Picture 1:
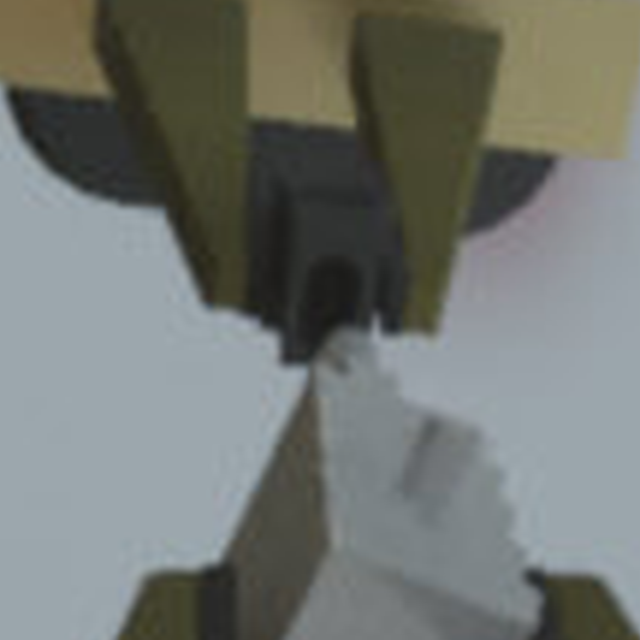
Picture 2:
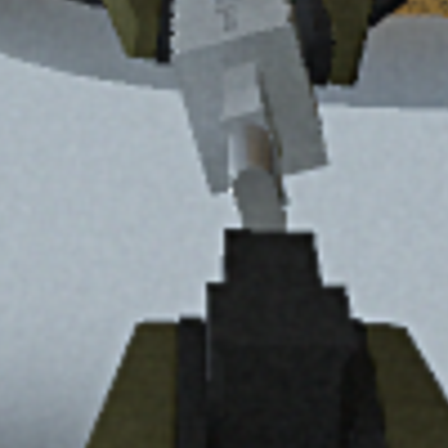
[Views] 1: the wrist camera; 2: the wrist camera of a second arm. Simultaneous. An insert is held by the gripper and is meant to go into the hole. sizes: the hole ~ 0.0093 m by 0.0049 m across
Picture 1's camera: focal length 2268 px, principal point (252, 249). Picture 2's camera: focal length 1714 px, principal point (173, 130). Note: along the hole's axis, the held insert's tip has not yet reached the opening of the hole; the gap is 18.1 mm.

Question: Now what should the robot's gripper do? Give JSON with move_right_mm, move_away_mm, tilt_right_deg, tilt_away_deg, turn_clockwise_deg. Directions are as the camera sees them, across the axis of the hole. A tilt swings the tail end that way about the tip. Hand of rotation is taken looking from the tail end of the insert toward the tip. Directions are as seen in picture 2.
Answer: {"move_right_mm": 0.0, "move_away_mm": 0.1, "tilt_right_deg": 0, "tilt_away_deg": 0, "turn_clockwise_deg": -16}
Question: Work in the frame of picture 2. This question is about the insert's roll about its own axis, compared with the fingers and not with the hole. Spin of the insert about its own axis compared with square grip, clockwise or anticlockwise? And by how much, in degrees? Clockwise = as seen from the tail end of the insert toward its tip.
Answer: Clockwise, 24°
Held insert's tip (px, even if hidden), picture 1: (338, 376)
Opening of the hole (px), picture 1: (330, 306)
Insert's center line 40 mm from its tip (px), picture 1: (363, 594)
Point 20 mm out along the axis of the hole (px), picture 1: (339, 386)
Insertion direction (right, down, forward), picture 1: [0.00, -0.29, 0.96]
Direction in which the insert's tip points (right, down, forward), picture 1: [0.00, -0.29, 0.96]
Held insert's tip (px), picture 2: (259, 207)
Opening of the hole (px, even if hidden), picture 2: (266, 294)
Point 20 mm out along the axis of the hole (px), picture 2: (258, 200)
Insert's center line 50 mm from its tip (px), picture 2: (244, 42)
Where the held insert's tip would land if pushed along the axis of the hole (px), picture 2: (266, 293)
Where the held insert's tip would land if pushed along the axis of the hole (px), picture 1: (330, 305)
